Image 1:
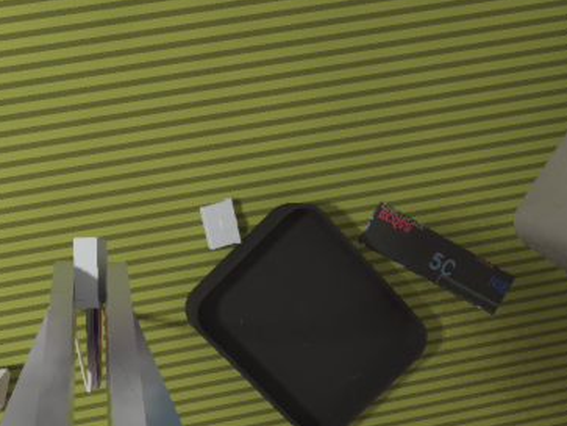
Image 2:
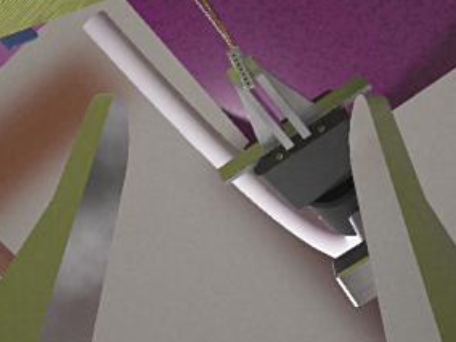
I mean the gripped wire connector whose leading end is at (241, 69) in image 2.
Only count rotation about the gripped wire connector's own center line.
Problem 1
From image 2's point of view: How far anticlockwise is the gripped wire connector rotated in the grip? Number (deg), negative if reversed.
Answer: -7.8
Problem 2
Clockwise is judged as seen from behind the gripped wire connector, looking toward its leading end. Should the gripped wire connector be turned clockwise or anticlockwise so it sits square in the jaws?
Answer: Clockwise
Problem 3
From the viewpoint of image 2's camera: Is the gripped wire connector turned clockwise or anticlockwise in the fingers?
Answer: Clockwise
